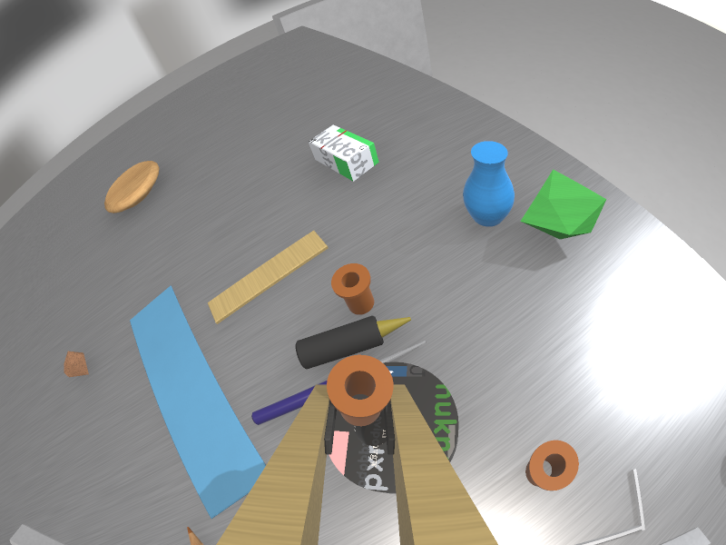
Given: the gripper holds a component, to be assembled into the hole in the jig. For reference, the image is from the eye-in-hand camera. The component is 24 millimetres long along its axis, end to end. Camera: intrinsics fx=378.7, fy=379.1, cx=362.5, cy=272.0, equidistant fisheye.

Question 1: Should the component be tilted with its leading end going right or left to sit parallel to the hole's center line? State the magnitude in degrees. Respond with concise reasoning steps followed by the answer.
Leading end at (360, 406)
20 mm back along its center line: (360, 389)
If it were straight, that would be at (346, 390)
The difference has a component of 13.5 px right
At about 3.03 px/mm, that's 13.5 / 3.03 = 4.5 mm
Its tail end leans asin(4.5 / 20) = 13° that way, so its leading end points left
=> 13° right
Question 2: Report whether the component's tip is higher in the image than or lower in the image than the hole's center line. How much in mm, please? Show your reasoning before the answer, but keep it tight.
Leading end at (360, 406), hole at (374, 426)
Gap along the axis ≈ 24.9 mm
Pushed straight in, it lands at (373, 420)
Its miss has a component of 5.6 px up in the image
Scale that way ≈ 2.24 px/mm
Offset = 5.6 / 2.24 = 2.5 mm
=> 2.5 mm higher
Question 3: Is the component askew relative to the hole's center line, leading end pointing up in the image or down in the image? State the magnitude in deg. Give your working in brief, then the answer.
Leading end at (360, 406)
20 mm back along its center line: (360, 389)
If it were straight, that would be at (346, 390)
The difference has a component of 1.1 px up in the image
At about 2.93 px/mm, that's 1.1 / 2.93 = 0.4 mm
Its tail end leans asin(0.4 / 20) = 1° that way, so its leading end points down in the image
=> 1° down
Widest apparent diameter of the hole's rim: 41 px
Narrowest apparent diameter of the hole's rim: 38 px
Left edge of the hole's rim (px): (354, 427)
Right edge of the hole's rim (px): (394, 425)
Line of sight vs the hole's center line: 16°
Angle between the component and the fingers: 50°
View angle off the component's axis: 16°
